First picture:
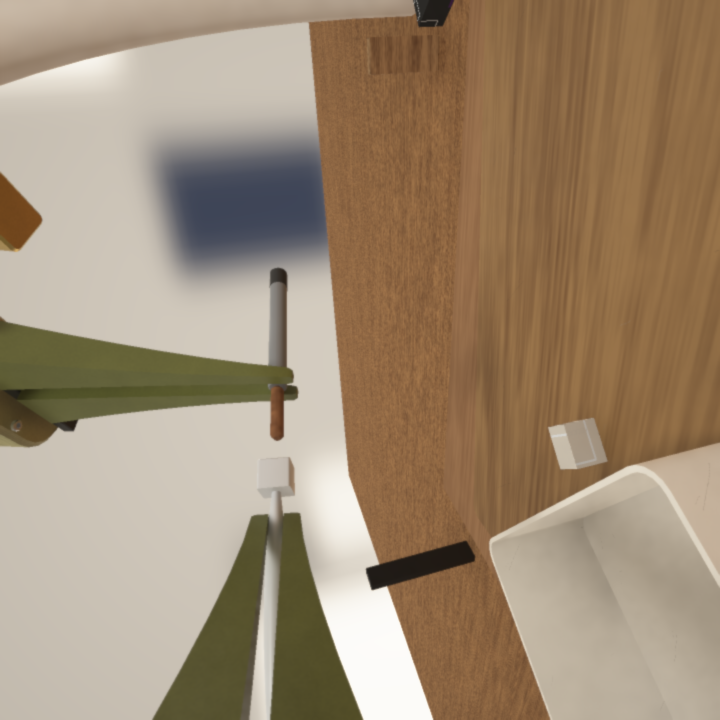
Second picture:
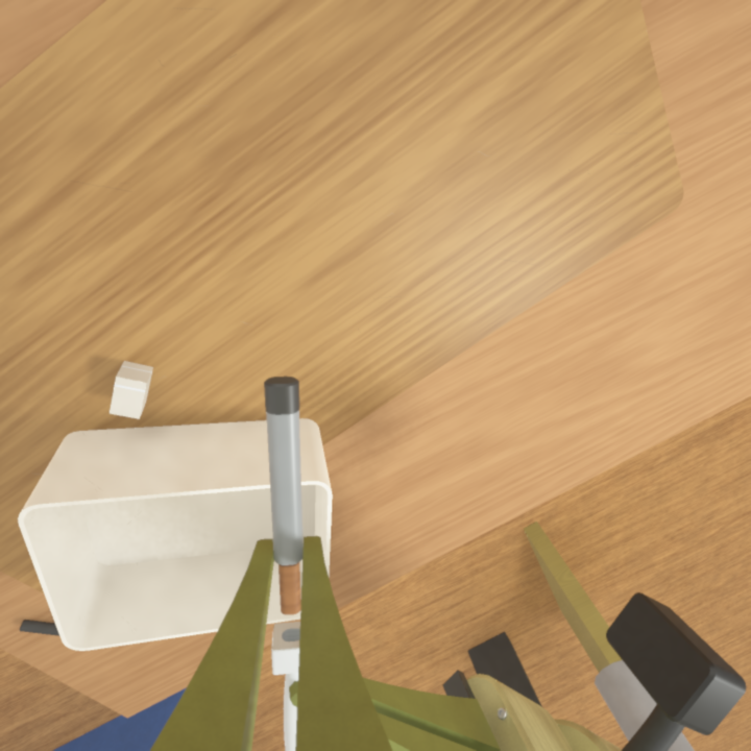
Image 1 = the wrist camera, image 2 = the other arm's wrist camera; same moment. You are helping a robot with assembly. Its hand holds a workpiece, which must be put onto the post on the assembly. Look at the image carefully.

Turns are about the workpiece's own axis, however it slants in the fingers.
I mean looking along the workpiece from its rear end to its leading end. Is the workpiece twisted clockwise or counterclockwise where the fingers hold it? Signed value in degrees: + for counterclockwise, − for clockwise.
7
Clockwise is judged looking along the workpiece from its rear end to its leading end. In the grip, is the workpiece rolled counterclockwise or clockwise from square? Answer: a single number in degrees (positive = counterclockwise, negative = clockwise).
7
